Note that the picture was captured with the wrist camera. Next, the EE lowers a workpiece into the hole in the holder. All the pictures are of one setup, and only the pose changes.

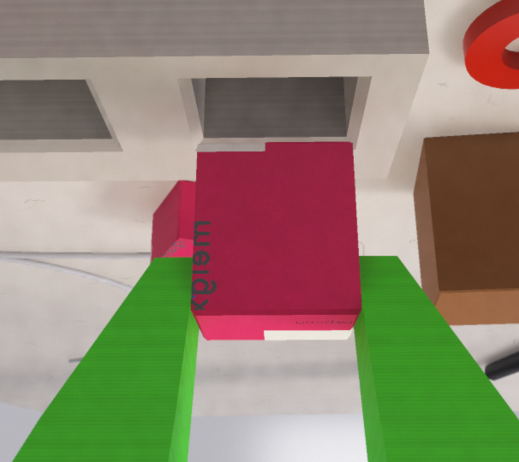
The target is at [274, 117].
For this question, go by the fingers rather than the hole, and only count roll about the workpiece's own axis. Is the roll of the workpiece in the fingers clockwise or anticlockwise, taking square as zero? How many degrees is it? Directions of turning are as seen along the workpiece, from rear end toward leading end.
0 degrees
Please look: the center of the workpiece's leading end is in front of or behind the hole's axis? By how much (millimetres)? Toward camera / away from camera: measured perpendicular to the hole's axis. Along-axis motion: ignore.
0 mm

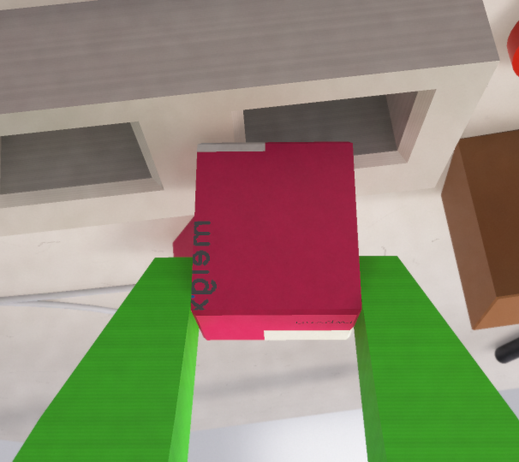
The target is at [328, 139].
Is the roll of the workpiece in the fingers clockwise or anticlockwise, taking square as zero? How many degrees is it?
0 degrees
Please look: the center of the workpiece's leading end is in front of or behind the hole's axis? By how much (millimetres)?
3 mm behind

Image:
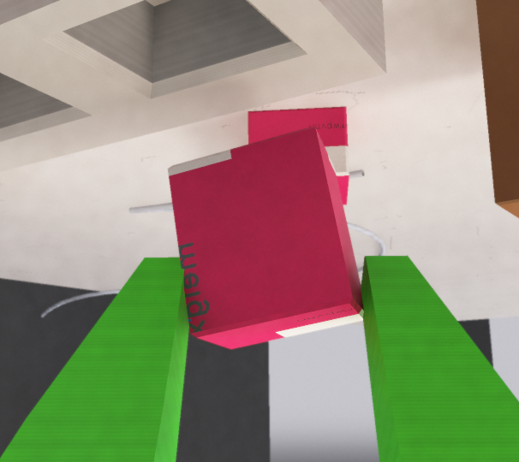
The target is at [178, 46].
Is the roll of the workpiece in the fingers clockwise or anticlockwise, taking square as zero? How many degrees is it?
14 degrees anticlockwise
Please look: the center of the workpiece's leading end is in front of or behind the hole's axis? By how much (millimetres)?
18 mm behind

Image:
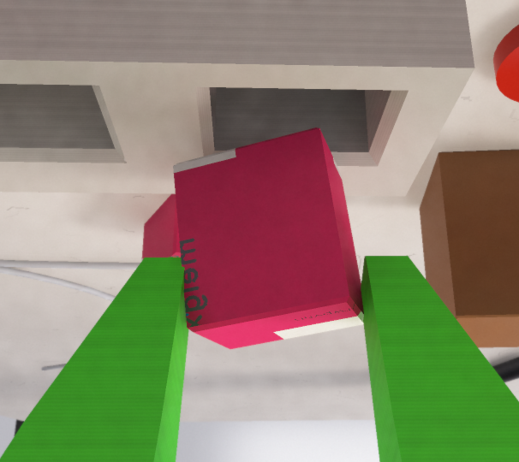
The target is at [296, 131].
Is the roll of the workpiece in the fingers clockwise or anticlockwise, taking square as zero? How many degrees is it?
16 degrees anticlockwise
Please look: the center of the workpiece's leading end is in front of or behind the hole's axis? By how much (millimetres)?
8 mm behind

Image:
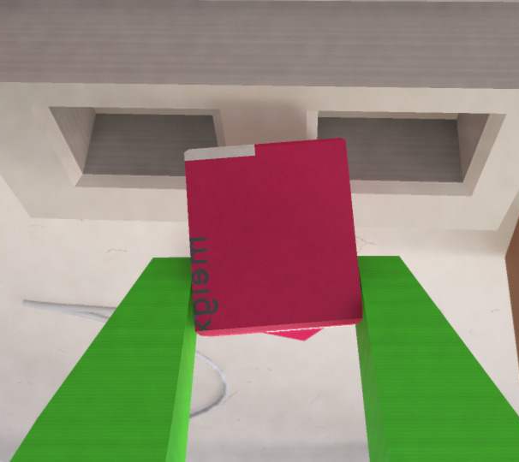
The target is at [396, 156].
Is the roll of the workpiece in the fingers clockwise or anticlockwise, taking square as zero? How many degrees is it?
0 degrees
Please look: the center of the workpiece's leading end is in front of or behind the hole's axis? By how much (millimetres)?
6 mm in front

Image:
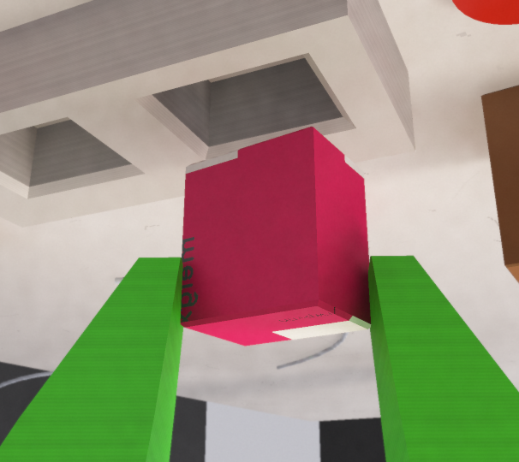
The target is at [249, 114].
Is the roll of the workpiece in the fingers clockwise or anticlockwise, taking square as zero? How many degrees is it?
32 degrees anticlockwise
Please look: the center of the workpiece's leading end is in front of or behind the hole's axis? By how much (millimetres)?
2 mm behind

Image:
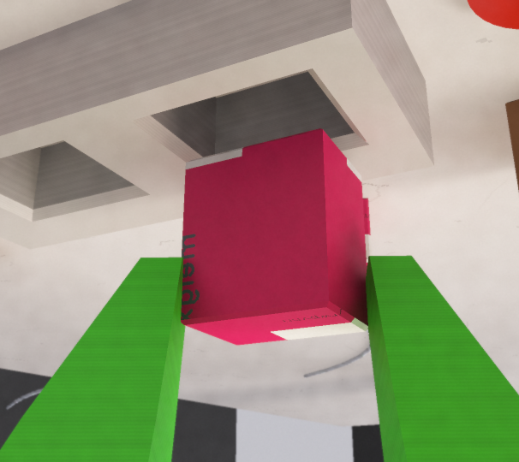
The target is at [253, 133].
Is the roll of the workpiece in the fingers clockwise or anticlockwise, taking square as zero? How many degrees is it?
26 degrees anticlockwise
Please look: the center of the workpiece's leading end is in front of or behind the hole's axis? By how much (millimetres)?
7 mm behind

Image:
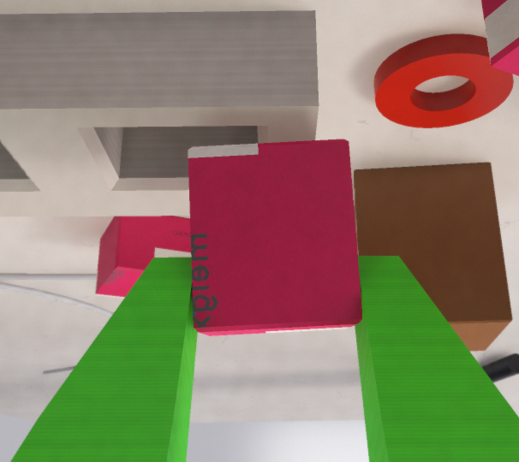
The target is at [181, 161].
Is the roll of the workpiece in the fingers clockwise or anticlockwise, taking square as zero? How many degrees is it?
0 degrees
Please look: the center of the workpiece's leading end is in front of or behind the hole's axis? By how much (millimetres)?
10 mm in front
